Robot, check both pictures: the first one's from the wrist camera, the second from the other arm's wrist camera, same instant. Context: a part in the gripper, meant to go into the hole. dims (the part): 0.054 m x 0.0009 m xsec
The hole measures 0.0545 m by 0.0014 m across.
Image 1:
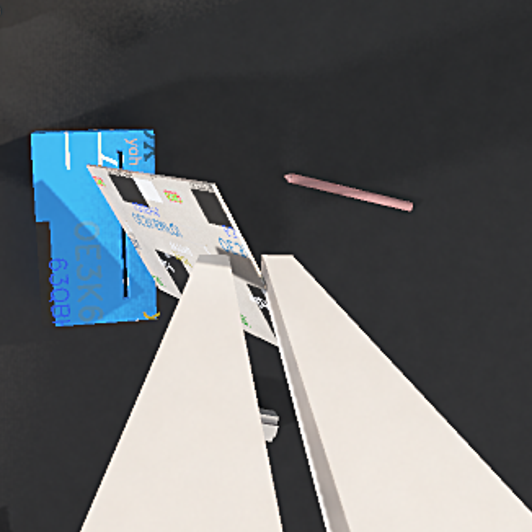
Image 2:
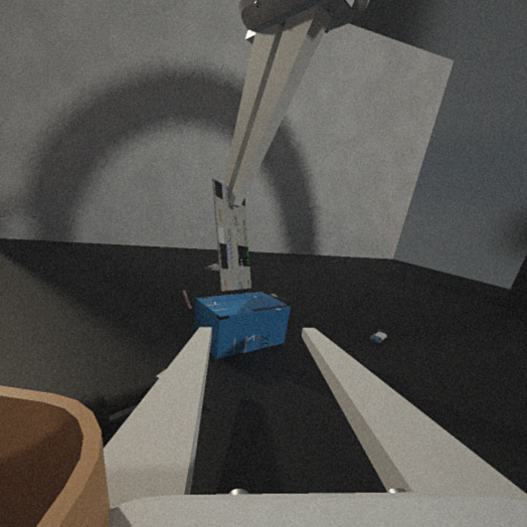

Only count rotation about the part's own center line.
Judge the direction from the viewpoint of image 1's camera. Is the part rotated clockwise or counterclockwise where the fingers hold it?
Counterclockwise

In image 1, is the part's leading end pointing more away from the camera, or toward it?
Away

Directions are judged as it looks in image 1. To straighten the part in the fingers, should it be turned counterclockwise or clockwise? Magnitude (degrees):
Clockwise, 32°

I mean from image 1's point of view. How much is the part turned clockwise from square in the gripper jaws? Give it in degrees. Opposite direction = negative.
-32
